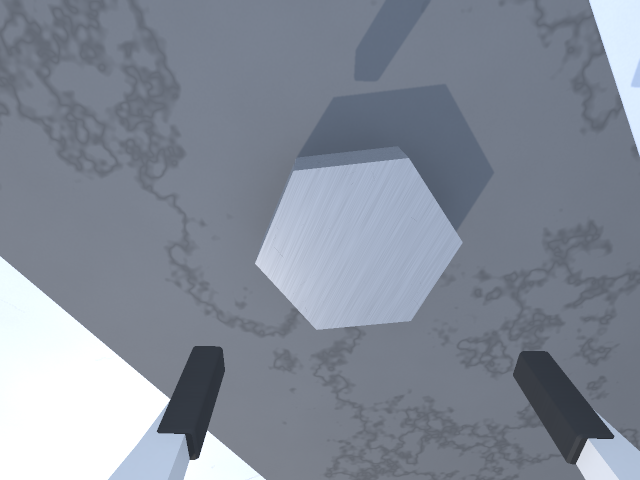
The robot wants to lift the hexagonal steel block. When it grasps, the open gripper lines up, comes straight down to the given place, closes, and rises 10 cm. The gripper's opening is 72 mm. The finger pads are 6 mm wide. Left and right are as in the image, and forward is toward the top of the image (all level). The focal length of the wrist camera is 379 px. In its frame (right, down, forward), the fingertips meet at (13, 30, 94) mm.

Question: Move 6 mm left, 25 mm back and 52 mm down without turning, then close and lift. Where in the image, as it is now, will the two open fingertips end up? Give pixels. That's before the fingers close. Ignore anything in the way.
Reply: (245, 315) and (425, 318)

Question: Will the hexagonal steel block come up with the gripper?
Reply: No
